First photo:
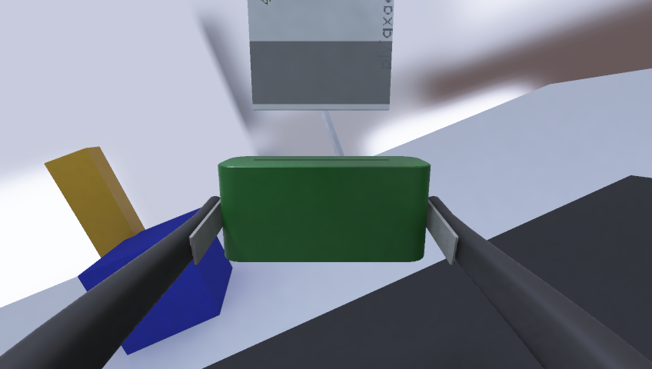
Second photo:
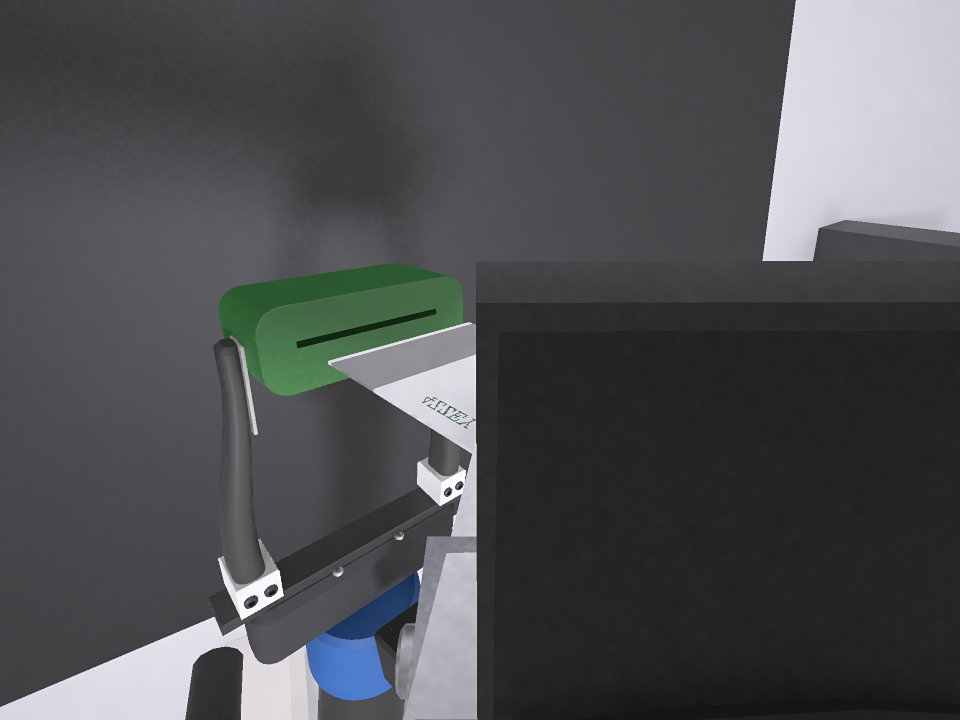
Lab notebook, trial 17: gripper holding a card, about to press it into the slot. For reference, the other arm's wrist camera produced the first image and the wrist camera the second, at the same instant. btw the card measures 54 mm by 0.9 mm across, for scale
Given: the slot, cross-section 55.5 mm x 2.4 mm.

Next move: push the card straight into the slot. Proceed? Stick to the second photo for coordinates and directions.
Yes. It's lined up and straight, so slide it straight in.
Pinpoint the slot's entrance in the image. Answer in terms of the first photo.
(321, 159)
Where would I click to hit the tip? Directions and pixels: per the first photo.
(321, 110)
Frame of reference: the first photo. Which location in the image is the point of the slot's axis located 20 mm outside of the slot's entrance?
(321, 109)
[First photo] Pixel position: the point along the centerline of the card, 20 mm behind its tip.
(320, 56)
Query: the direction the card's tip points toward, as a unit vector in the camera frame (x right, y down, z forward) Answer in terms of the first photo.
[0.00, 0.98, 0.22]
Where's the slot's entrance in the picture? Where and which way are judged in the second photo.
(373, 326)
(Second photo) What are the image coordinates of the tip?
(405, 340)
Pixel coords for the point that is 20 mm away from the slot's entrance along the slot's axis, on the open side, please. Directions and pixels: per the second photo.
(406, 340)
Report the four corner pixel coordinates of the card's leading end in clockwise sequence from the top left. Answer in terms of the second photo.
(331, 359), (465, 322), (465, 325), (332, 362)
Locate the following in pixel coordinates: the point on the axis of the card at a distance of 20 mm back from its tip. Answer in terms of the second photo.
(444, 357)
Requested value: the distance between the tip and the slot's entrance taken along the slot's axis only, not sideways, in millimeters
19.9
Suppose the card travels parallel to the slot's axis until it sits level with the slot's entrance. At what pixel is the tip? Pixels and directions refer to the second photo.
(373, 326)
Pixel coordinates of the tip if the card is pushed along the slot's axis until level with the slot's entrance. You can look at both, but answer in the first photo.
(321, 159)
